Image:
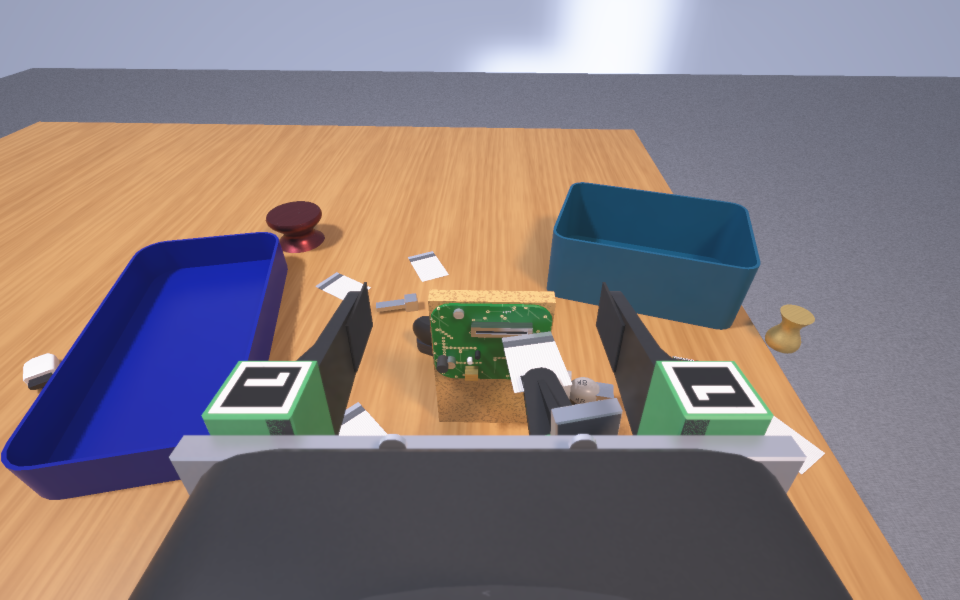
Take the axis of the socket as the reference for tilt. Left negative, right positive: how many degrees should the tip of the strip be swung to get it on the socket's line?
7°
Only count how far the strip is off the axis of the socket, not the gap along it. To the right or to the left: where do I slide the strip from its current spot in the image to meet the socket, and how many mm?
To the left, 13.8 mm
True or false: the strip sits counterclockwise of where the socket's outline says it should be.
True.
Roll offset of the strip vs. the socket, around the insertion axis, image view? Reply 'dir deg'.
ccw 5
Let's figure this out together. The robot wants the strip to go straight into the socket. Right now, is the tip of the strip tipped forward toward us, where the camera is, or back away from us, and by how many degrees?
Back away from us, 10 degrees.
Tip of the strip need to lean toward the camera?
Yes
